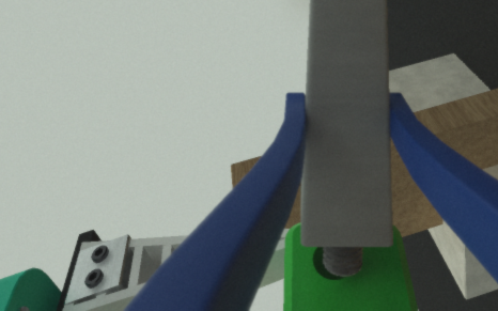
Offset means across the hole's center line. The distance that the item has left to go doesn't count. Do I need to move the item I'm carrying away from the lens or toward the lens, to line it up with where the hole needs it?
I need to move it away from the lens.
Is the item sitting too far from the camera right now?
No
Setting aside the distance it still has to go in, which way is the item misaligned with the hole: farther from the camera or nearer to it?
Nearer
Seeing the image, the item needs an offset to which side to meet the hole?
The left
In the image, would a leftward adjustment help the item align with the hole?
Yes
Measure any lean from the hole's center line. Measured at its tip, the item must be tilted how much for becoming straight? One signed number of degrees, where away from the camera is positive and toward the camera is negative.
+19.0°
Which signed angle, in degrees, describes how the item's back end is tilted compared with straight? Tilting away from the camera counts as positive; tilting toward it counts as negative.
+19.0°
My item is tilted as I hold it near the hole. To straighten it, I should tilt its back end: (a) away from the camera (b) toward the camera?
b
